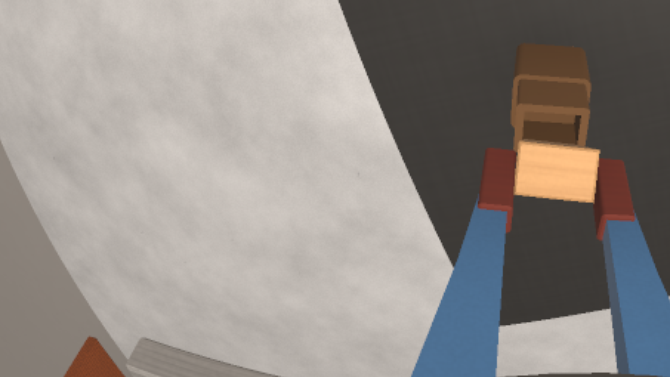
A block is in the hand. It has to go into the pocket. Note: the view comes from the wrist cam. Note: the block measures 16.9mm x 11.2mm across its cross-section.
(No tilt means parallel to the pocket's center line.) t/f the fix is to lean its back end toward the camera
false
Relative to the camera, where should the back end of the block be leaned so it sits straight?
Away from the camera
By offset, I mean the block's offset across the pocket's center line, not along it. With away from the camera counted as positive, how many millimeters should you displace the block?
7 mm
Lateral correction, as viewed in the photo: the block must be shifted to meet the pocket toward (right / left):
Right
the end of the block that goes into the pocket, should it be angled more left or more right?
right
